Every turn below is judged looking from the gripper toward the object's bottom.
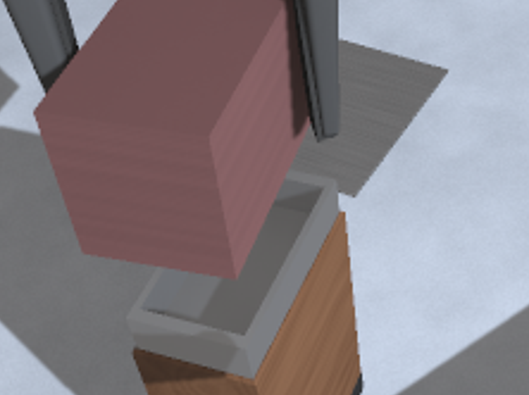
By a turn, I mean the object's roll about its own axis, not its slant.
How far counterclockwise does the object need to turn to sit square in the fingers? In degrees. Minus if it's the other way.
+27
